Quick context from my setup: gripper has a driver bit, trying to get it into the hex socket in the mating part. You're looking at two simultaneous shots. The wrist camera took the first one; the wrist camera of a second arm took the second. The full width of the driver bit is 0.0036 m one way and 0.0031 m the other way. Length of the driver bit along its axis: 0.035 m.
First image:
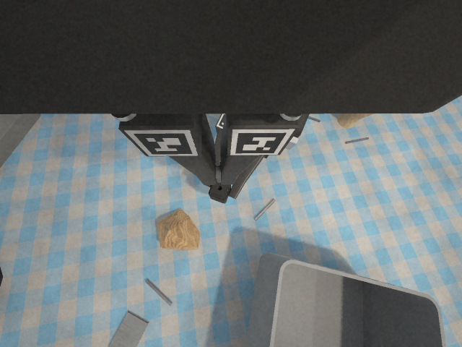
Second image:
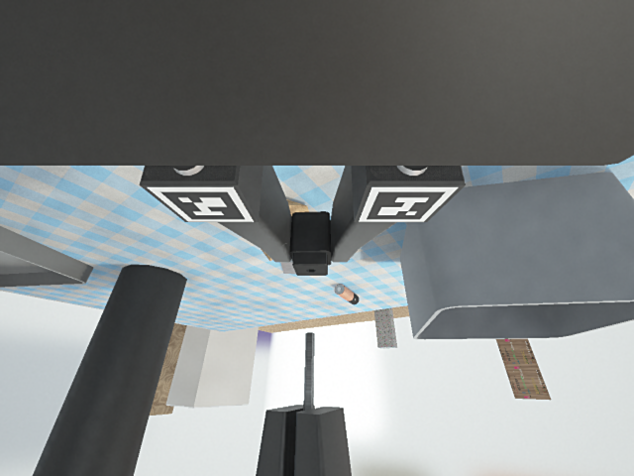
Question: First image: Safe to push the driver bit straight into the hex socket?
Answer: Yes. It's lined up and straight, so guide it straight in.

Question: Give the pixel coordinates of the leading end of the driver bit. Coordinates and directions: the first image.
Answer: (219, 180)

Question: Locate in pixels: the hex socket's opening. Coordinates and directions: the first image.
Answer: (219, 188)

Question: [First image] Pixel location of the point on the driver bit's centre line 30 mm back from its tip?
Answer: (218, 166)

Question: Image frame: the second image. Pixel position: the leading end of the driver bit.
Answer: (310, 332)

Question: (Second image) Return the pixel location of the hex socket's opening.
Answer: (310, 270)

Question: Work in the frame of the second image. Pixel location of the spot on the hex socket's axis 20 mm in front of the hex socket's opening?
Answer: (309, 320)

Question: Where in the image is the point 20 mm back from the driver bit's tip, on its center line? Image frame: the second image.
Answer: (308, 396)

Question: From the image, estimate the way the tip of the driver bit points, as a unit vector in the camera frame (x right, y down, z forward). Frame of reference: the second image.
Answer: [0.01, -0.88, 0.48]

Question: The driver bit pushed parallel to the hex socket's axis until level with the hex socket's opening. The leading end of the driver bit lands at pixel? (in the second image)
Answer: (311, 270)

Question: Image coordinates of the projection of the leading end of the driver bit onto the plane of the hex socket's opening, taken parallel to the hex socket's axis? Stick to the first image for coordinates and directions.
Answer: (220, 188)

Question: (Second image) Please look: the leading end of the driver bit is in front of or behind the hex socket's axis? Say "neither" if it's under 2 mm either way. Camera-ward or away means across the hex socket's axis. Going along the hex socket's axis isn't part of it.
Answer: neither

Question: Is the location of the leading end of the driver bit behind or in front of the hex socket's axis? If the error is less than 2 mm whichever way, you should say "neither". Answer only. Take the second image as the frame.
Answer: neither
